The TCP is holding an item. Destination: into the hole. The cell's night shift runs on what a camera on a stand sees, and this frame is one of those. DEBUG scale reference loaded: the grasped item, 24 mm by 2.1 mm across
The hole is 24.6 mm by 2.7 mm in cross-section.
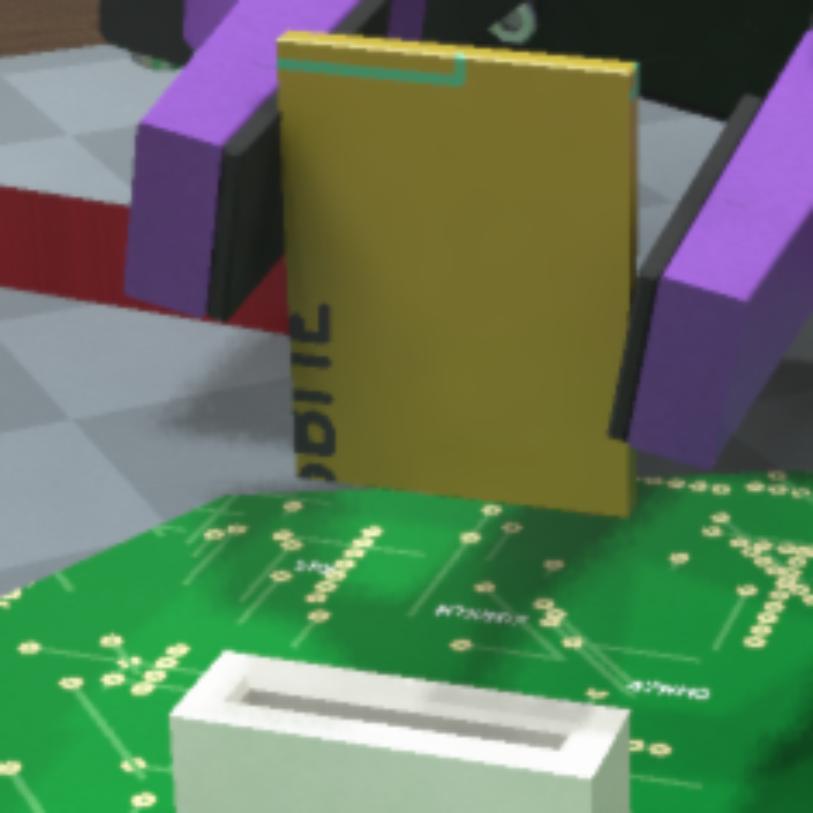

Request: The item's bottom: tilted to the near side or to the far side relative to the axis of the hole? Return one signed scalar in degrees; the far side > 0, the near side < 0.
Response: 0
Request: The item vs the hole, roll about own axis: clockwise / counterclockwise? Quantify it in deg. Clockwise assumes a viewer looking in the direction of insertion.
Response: counterclockwise, 1°
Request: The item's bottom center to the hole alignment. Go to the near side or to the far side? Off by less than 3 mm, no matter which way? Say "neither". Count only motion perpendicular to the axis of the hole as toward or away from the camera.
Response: neither
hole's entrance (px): (401, 712)
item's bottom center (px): (465, 493)
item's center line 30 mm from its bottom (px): (456, 79)
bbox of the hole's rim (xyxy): [235, 680, 569, 745]
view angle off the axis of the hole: 60°
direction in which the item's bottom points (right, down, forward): [-0.04, 0.92, 0.40]
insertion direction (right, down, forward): [-0.04, 0.91, 0.40]
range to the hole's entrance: 20.9 cm
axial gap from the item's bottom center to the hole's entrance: 18.4 mm
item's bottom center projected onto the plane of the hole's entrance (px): (469, 723)
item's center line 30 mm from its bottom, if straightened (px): (457, 80)
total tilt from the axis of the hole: 0°
